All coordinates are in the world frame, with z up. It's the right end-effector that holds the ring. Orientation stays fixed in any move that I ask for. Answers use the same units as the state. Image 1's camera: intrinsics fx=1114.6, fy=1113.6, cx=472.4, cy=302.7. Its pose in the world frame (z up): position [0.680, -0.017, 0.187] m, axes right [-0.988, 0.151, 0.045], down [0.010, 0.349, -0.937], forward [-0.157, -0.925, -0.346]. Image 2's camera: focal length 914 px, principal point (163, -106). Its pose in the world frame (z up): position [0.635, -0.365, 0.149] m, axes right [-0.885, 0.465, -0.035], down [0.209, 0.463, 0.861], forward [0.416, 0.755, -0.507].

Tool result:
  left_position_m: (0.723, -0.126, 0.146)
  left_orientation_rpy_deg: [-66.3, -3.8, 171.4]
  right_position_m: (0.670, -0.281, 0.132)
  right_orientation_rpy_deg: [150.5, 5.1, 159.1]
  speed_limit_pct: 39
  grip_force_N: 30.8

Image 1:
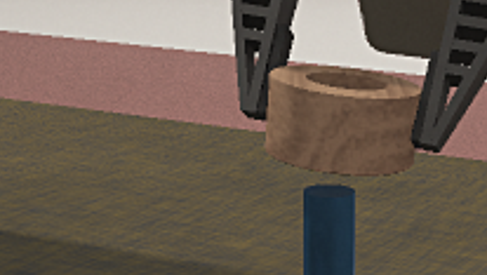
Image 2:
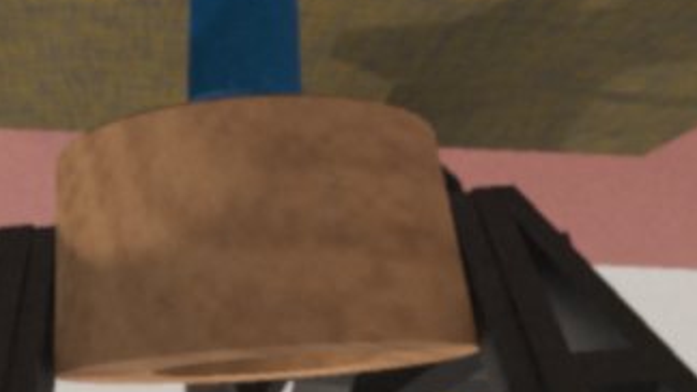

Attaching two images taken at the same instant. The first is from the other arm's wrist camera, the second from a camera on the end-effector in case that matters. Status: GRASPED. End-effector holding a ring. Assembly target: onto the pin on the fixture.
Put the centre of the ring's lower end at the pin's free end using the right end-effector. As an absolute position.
(0.673, -0.274, 0.125)
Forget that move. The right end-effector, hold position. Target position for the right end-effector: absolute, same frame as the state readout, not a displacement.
(0.670, -0.281, 0.132)
